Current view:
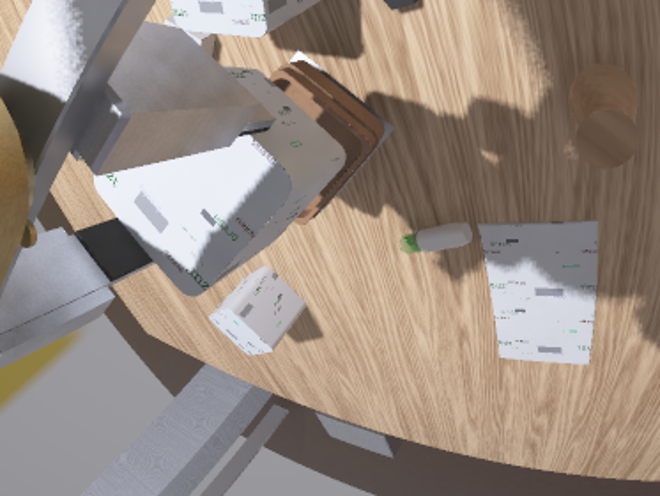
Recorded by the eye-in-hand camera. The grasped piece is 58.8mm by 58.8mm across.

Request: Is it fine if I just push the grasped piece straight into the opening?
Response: No. Swing the grasped piece's rear end 3° right and 8° down in the image, pivoting on its leading end. Shift the grasped piece 2.5 mm left and 10.5 mm down in the image. Then guide it straight in.
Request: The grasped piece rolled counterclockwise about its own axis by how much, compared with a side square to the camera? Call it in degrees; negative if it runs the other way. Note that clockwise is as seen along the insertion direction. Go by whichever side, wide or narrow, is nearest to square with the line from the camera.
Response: 30
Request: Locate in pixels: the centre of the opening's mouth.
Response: (290, 150)
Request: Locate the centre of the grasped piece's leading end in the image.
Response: (258, 158)
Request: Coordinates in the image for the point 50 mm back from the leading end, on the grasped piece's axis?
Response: (194, 178)
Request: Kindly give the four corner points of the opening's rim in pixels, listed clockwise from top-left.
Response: (278, 72), (367, 145), (300, 223), (221, 154)
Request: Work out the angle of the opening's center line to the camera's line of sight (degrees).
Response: 25°
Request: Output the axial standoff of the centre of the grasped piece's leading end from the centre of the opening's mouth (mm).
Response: 49.6 mm
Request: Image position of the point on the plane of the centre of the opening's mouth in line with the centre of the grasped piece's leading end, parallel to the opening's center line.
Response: (295, 132)
